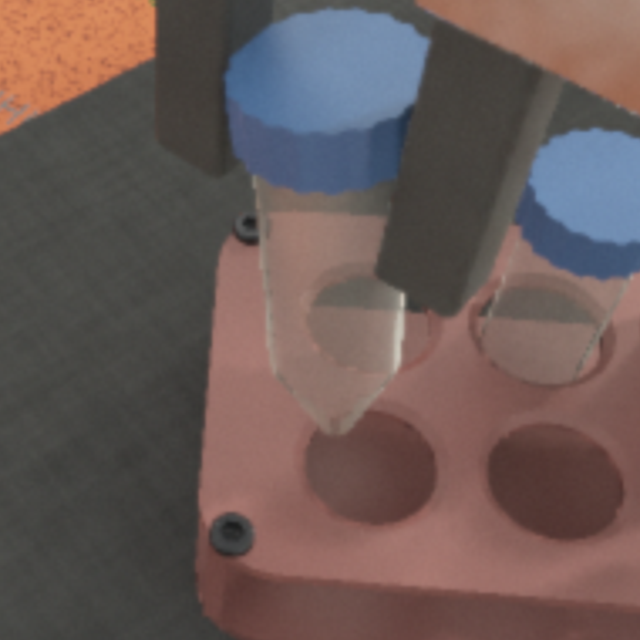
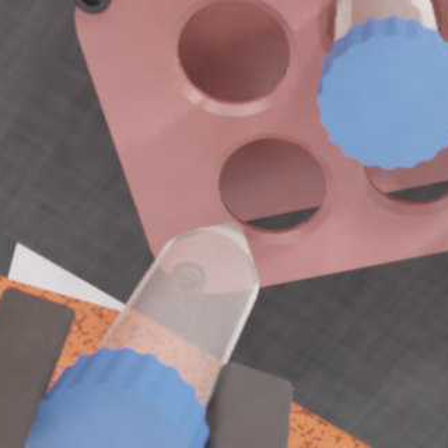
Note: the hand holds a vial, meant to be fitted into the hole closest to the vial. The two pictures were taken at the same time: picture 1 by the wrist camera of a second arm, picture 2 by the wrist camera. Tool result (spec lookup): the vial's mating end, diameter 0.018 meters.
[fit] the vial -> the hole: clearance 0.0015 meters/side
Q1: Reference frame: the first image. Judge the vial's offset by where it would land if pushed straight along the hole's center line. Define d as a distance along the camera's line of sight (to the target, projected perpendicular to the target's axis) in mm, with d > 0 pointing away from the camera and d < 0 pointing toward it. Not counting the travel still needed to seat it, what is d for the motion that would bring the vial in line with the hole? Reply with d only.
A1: 3
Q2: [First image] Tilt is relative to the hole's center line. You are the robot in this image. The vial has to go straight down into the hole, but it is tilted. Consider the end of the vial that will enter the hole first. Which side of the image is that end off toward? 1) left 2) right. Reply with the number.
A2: 2
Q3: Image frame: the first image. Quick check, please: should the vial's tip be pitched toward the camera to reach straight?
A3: No
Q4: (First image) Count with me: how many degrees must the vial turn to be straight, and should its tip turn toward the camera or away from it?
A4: 4 degrees, away from the camera.
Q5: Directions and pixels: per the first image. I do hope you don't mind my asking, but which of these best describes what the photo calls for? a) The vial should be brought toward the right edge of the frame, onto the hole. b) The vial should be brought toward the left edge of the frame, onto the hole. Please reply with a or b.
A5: a
